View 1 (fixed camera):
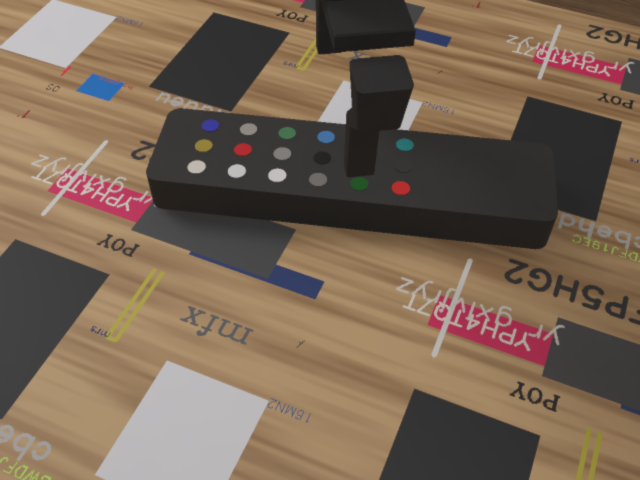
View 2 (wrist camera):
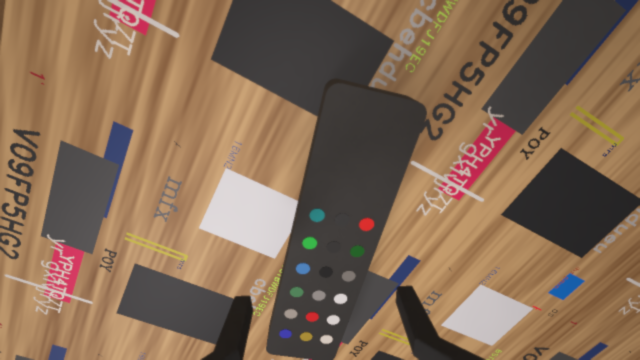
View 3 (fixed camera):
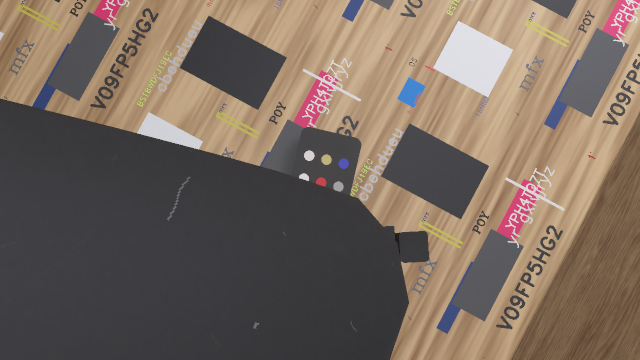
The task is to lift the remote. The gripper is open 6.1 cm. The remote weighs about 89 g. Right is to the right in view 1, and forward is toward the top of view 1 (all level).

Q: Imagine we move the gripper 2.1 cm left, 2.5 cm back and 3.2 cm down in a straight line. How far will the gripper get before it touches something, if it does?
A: About 3.7 cm
